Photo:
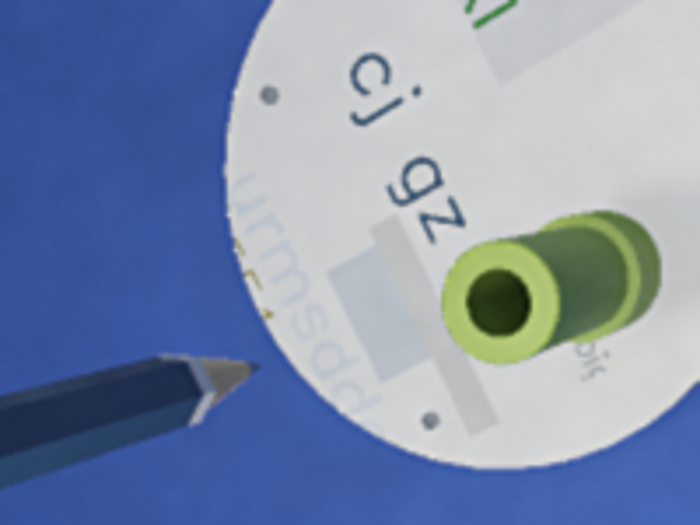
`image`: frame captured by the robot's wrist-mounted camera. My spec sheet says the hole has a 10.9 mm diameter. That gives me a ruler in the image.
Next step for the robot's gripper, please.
It's lined up and straight, so guide it straight in.
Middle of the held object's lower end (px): [258, 366]
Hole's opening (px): [498, 303]
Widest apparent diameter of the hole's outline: 71 px
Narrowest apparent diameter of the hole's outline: 66 px
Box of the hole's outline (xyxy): [465, 268, 532, 338]
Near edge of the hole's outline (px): [530, 293]
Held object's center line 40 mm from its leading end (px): [38, 430]
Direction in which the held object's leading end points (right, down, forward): [0.34, -0.24, 0.91]
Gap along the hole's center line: 0.080 m
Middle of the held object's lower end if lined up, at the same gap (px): [267, 373]
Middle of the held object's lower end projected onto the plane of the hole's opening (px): [491, 298]
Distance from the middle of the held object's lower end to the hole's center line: 0.001 m
